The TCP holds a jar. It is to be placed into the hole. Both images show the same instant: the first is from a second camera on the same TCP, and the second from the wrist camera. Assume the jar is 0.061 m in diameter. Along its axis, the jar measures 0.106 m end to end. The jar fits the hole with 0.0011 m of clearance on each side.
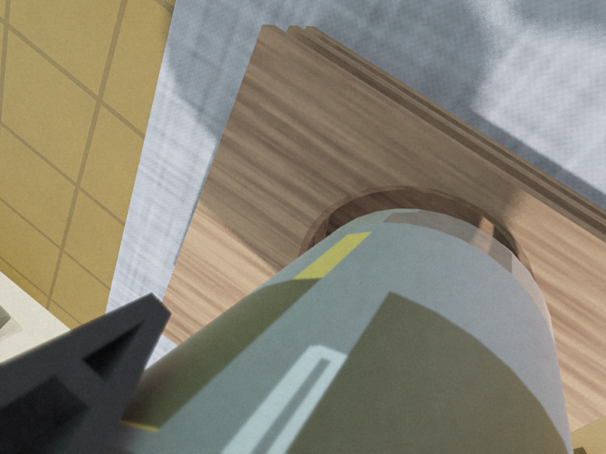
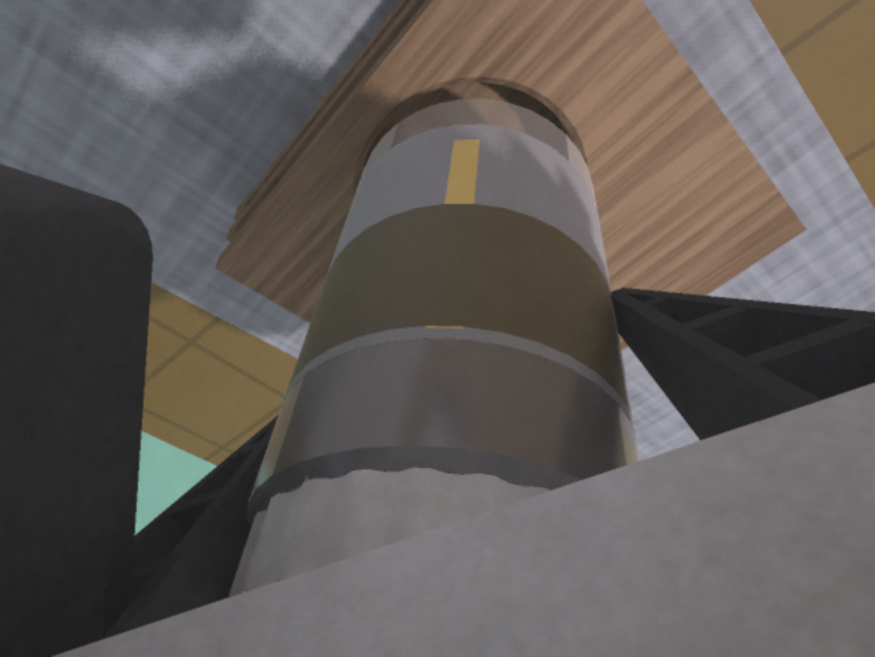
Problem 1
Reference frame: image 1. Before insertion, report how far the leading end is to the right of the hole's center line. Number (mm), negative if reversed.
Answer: 4
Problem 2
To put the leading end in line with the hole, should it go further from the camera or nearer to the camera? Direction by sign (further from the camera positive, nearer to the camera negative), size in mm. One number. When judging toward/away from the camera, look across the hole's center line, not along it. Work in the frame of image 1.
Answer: 2
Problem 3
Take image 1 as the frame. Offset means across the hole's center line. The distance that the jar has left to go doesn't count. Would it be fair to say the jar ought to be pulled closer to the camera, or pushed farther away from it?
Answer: pushed
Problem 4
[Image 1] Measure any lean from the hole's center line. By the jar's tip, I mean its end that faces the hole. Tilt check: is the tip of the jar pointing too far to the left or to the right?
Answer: right
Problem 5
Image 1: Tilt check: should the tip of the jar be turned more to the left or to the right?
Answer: left
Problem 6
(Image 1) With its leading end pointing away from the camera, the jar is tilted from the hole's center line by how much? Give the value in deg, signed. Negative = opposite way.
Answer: 7
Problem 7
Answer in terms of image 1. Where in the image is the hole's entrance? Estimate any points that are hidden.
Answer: [403, 294]
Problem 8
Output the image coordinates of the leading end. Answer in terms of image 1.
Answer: [411, 321]
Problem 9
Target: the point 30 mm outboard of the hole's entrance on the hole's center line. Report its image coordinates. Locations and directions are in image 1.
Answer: [382, 370]
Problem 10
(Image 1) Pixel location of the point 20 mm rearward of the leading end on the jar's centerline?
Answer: [390, 367]
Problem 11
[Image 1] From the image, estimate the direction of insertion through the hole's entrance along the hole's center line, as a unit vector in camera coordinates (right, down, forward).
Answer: [0.37, -0.43, 0.83]
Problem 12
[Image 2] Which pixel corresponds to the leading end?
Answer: [474, 208]
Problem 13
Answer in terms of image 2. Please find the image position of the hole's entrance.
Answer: [470, 198]
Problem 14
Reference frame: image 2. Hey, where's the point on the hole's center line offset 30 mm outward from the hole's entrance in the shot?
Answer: [483, 259]
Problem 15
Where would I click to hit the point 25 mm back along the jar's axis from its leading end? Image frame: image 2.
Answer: [469, 269]
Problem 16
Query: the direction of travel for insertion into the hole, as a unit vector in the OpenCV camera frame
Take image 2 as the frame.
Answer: [-0.06, -0.68, 0.73]
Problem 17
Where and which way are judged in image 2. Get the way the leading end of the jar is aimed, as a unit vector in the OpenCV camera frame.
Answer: [0.10, -0.72, 0.69]
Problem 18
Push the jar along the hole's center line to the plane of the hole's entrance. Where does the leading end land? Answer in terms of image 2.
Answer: [469, 184]
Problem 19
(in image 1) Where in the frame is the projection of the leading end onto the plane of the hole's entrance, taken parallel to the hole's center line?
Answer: [418, 293]
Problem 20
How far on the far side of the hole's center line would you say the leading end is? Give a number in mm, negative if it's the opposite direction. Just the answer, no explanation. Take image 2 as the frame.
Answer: -4
